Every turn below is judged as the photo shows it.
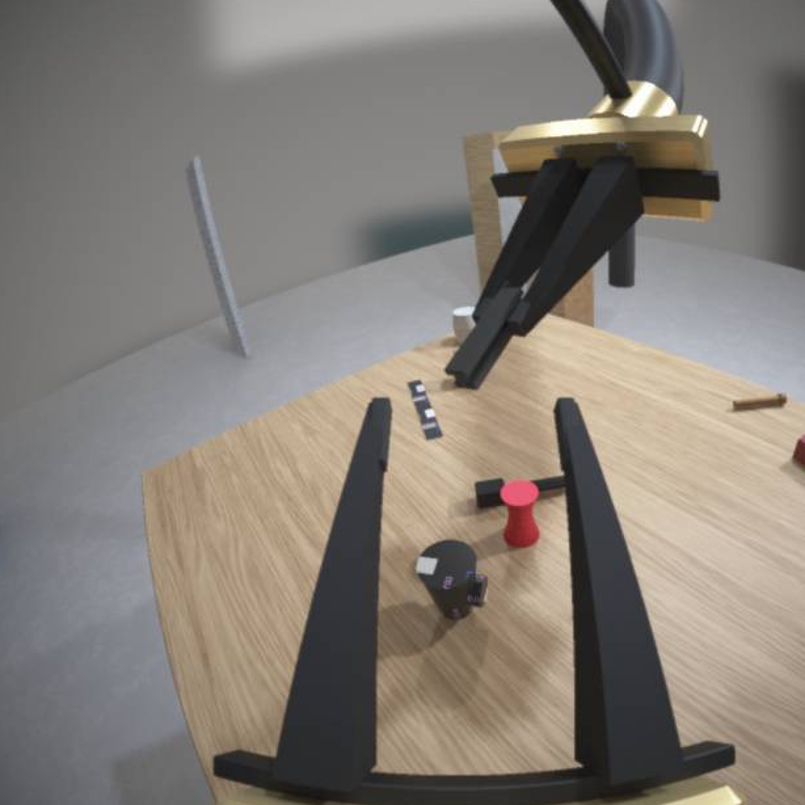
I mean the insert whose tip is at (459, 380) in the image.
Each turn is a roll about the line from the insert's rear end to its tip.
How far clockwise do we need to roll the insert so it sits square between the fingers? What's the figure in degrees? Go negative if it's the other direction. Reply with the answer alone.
10
